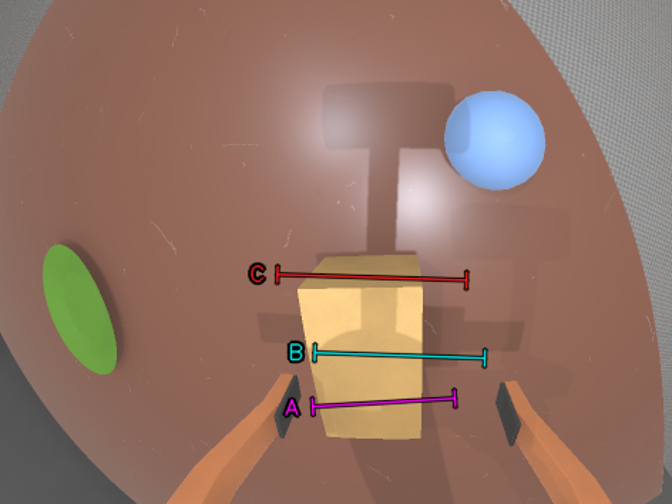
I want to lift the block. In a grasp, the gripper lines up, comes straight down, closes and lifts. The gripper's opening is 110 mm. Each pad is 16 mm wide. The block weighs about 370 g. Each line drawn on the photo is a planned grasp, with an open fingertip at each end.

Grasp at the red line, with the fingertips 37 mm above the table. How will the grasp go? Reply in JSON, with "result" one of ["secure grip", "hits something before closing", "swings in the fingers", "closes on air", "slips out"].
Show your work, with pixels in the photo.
Open fingertips: [277, 274] and [466, 280]
Way in: clear.
The fingers overlap it by 23 mm from their tips.
Width at the pads: 62 mm
Once gripped, the pads press on it head-on.
Weight: about 370 g
Center of mass: [371, 348], 51 mm horizontally from the middle of where it's gripped
The pads can hold that.
Answer: {"result": "secure grip"}
